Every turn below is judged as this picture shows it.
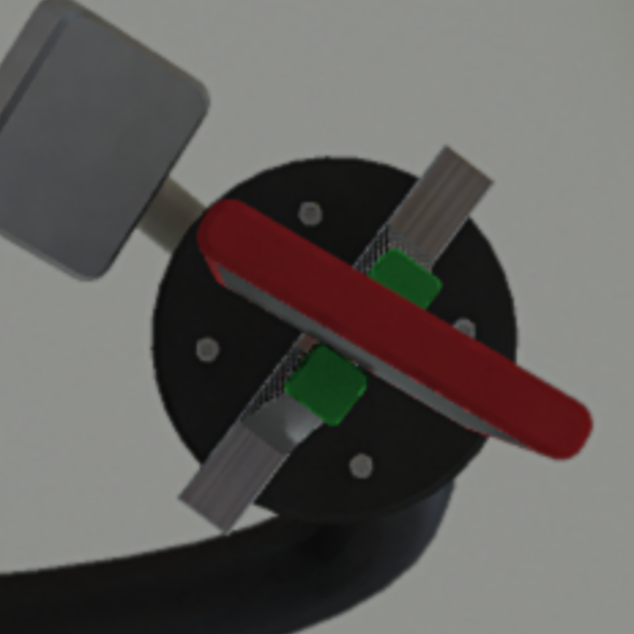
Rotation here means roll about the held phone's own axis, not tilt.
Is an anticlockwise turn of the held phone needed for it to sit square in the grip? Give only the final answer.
no
